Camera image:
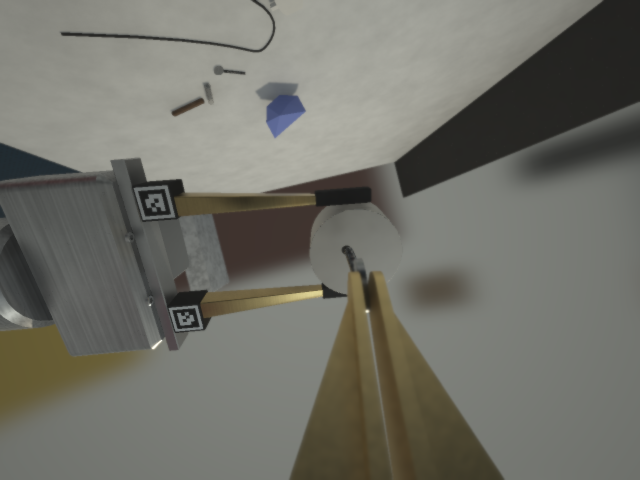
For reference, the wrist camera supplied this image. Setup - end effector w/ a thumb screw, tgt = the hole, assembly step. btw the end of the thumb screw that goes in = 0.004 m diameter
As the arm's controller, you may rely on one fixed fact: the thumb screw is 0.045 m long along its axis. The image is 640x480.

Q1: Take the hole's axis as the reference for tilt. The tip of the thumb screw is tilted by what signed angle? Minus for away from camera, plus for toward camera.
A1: -6°

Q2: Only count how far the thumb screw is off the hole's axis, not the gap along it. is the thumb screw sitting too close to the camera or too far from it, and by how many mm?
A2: too close to the camera, 3.6 mm

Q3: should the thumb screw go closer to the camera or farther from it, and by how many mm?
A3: farther from the camera, 3.6 mm

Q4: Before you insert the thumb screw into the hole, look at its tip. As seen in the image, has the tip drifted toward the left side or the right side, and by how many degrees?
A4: The left side, 2 degrees

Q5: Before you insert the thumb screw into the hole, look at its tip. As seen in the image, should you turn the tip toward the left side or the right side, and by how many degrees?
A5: The right side, 2 degrees

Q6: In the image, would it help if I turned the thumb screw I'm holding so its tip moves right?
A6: Yes

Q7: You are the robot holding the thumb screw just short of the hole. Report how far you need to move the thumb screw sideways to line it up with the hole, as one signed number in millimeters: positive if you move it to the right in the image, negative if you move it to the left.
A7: -0.9 mm
